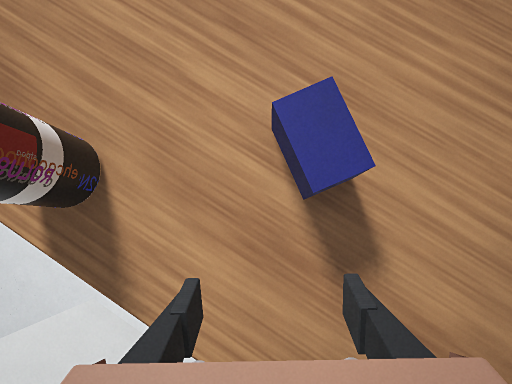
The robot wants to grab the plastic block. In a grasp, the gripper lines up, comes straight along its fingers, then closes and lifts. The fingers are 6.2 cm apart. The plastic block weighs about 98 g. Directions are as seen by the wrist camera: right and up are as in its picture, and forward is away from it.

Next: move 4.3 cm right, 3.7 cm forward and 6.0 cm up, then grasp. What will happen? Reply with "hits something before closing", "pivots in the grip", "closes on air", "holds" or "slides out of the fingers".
slides out of the fingers
